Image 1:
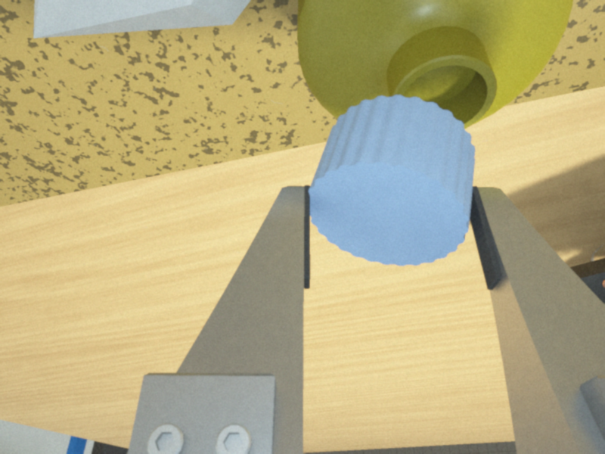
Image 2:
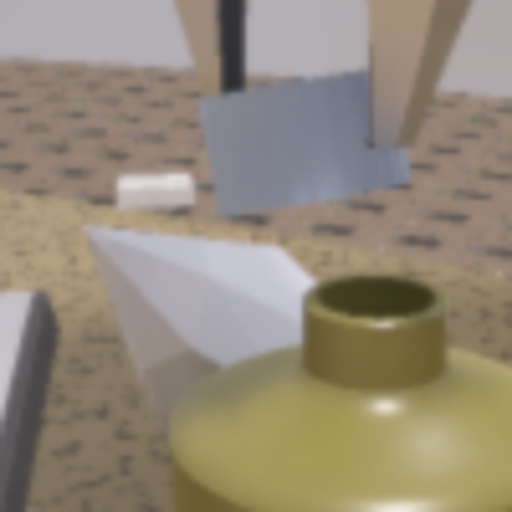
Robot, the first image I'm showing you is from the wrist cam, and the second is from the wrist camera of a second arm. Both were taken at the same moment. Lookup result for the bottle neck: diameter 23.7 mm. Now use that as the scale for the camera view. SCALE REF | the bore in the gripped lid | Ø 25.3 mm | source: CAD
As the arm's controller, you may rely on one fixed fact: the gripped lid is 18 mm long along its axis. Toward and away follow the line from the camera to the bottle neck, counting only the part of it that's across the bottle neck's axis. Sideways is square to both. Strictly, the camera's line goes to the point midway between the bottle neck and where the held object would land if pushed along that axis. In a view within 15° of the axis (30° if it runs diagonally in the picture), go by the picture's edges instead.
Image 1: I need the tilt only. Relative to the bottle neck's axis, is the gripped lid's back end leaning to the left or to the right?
Left

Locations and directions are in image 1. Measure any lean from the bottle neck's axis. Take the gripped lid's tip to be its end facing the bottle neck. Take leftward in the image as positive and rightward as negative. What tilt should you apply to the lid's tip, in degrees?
15°

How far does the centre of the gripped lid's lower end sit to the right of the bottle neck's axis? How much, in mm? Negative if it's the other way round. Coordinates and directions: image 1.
-11.7

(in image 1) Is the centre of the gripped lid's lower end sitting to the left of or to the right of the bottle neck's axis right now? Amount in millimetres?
11.7 mm left

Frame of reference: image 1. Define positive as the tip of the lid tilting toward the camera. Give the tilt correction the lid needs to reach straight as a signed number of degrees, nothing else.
7

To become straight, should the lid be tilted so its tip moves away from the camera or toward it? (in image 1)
It should be tilted so its tip moves toward the camera.

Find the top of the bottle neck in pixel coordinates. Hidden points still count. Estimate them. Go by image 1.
(443,101)

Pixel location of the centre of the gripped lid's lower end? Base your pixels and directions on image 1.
(398,155)

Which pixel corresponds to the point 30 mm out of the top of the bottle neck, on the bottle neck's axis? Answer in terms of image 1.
(469,205)

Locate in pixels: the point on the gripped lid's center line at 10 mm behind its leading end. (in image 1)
(390,189)

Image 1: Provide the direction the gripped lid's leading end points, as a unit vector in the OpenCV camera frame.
[0.28, -0.78, 0.56]

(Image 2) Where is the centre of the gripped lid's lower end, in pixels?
(314,195)

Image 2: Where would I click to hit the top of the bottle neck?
(376,296)

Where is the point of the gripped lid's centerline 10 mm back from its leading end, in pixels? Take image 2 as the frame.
(304,134)

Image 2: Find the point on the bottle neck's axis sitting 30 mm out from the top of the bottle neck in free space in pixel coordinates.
(380,111)

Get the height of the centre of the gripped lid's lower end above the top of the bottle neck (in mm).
14.7

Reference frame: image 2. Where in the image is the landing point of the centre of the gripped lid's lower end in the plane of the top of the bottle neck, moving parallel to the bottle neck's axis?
(314,282)

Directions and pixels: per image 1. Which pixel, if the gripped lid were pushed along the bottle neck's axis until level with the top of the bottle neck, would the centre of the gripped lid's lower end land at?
(391,109)

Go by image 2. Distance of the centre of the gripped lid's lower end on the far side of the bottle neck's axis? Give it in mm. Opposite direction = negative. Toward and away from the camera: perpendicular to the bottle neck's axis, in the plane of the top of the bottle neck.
6.3

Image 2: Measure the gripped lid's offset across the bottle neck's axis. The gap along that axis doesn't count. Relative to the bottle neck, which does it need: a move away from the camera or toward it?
toward
